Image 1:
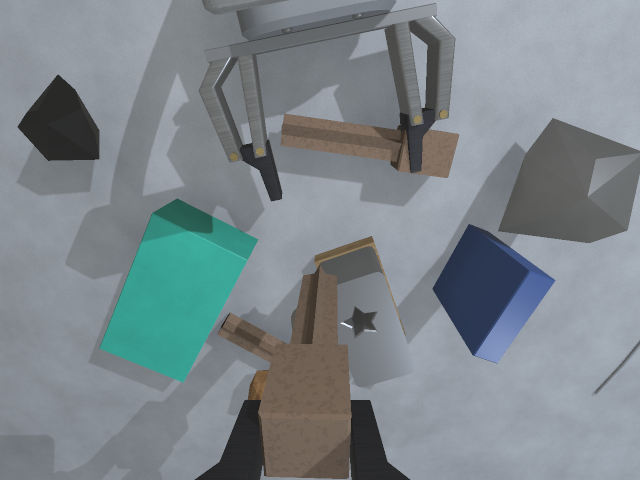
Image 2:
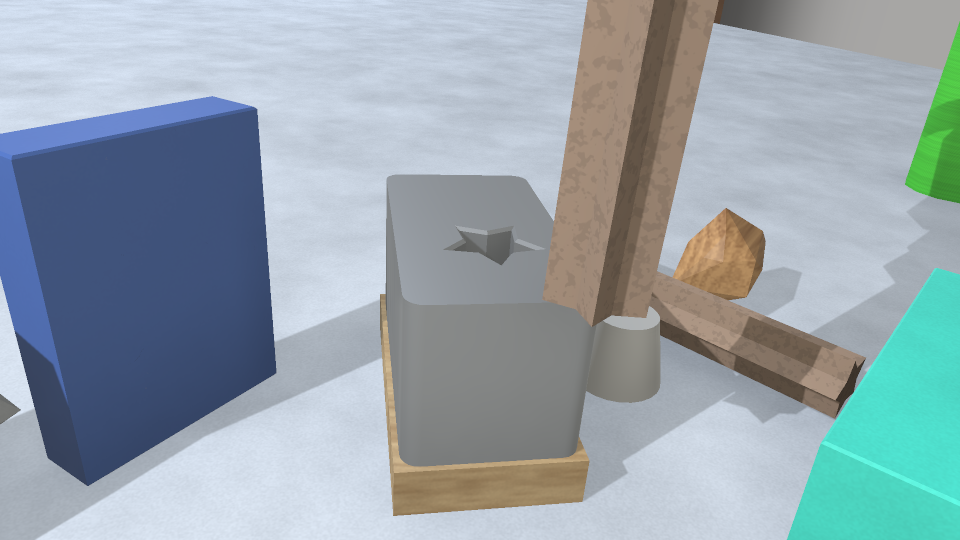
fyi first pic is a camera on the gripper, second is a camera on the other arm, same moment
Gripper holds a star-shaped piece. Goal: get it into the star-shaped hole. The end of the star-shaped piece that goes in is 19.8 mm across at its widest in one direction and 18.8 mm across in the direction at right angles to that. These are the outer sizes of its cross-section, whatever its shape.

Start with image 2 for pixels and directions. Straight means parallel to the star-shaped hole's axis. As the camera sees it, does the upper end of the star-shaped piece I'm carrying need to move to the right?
No
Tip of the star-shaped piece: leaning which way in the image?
Left
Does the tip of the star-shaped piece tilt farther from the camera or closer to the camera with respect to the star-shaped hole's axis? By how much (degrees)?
0°
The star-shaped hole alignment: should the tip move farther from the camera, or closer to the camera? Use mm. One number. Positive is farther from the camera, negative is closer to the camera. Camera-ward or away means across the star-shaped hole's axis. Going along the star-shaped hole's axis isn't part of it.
+34.1
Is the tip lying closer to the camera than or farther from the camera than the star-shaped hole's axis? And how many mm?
34.1 mm closer
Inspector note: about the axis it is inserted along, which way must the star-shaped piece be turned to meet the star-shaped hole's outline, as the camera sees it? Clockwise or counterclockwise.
counterclockwise
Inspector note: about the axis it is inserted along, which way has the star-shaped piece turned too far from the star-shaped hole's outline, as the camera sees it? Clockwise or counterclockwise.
clockwise
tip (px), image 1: [320, 280]
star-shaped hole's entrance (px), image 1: [360, 322]
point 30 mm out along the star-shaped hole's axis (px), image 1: [366, 354]
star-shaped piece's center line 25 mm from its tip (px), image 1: [318, 303]
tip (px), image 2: [594, 301]
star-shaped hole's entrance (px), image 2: [492, 242]
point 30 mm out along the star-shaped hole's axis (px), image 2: [501, 119]
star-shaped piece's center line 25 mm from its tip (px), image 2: [617, 178]
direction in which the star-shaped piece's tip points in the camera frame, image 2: [-0.10, 0.89, 0.44]
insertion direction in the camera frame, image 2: [-0.07, 0.90, 0.44]
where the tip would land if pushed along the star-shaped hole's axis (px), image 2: [591, 323]
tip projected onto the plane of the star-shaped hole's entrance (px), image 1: [320, 276]
